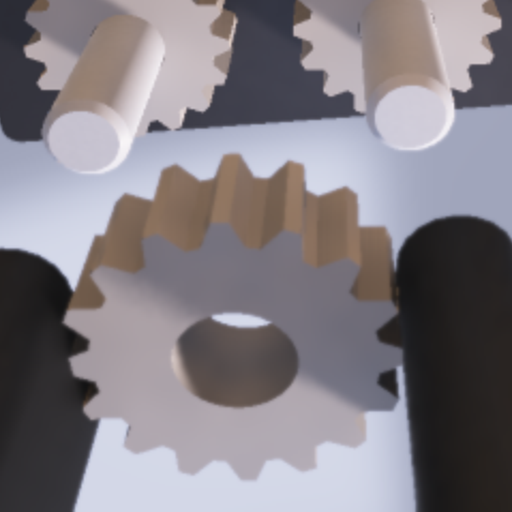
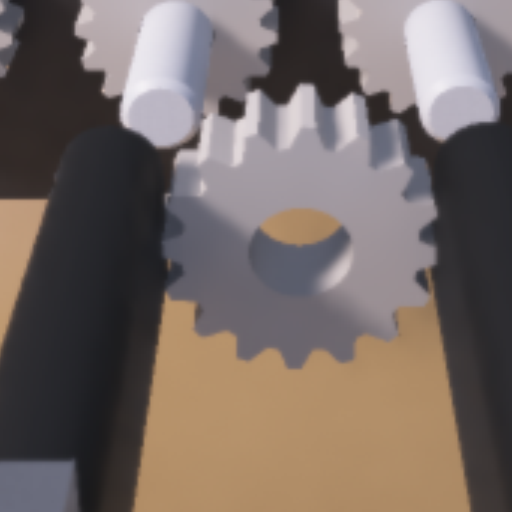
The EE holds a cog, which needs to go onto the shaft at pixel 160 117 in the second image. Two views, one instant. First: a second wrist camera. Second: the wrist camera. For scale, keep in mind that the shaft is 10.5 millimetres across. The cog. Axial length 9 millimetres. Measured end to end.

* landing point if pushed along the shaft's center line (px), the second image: (298, 99)
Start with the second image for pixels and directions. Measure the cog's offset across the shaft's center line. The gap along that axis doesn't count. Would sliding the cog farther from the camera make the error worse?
No
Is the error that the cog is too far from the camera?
No
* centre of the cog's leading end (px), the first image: (245, 283)
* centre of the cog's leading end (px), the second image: (300, 203)
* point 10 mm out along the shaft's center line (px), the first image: (418, 166)
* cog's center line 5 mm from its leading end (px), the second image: (300, 228)
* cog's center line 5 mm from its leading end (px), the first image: (240, 323)
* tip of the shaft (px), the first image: (410, 117)
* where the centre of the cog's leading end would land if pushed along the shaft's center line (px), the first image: (262, 145)
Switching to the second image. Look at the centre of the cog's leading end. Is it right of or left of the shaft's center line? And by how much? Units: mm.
right, 17.4 mm
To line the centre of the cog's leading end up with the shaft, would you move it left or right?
left
